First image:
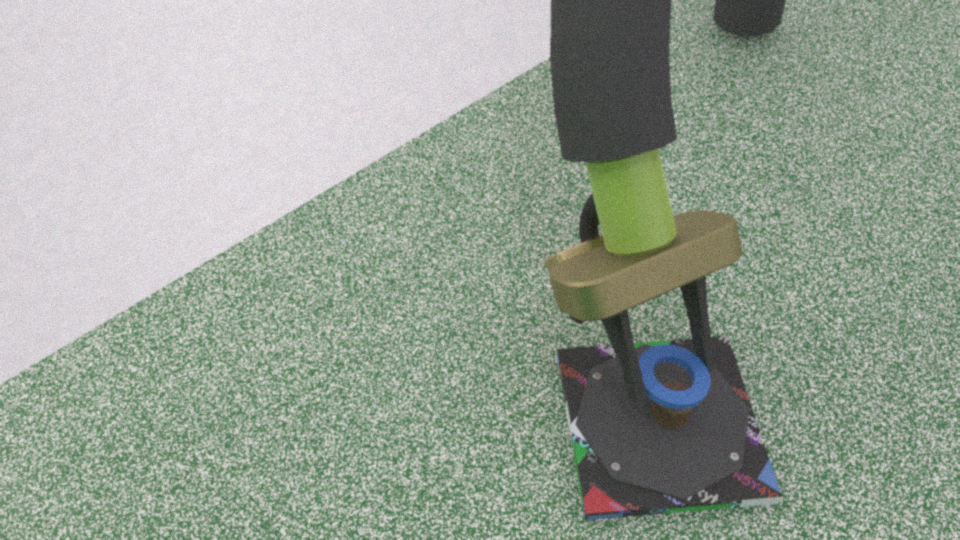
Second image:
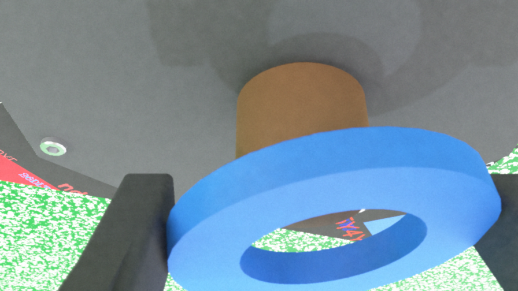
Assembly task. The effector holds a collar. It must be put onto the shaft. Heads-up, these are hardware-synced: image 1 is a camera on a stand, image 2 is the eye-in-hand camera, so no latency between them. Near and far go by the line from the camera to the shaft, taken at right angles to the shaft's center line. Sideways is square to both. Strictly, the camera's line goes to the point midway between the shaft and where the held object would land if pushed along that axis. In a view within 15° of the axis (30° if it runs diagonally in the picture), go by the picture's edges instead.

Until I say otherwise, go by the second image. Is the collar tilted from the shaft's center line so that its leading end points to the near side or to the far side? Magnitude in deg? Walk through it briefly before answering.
Leading end at [325, 216]
10 mm back along its center line: [338, 277]
If it were straight, that would be at [329, 278]
The difference has a component of 0.6 px to the far side
At about 2.28 px/mm, that's 0.6 / 2.28 = 0.3 mm
Its rear end leans asin(0.3 / 10) = 2° that way, so its leading end points to the near side
Answer: near side, 2 degrees
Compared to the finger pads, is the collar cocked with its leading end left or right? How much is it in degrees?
left, 8 degrees
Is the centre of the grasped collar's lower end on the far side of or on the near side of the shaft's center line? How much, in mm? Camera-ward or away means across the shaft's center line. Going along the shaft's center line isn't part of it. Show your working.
The second image: leading end at [325, 216], shaft at [305, 202]
The first image: leading end at [671, 378], shaft at [675, 395]
Let g be the gap along the axis, d the offset away from the second image's camera, and s the offset to the right in the second image
s ≈ 3.0 mm
In the second image it looks 2.4 mm out along the axis: 0.89 g + 0.46 d - 0.01 s = 2.4
In the first image it looks -5.7 mm across the axis (right is positive): 0.83 d + 0.55 s = -5.7
Solving: g = 7.3 mm, d = -8.9 mm
Answer: near side, 8.9 mm
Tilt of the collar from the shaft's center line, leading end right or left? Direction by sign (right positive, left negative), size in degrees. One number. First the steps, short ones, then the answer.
Leading end at [325, 216]
10 mm back along its center line: [338, 277]
If it were straight, that would be at [329, 278]
The difference has a component of 9.2 px right
At about 6.83 px/mm, that's 9.2 / 6.83 = 1.3 mm
Its rear end leans asin(1.3 / 10) = 7° that way, so its leading end points left
Answer: -7
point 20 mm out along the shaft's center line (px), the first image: [680, 379]
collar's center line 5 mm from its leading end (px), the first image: [673, 374]
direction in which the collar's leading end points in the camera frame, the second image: [-0.14, -0.83, 0.54]
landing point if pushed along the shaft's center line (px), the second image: [321, 176]
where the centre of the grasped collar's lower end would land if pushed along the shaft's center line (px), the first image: [670, 384]
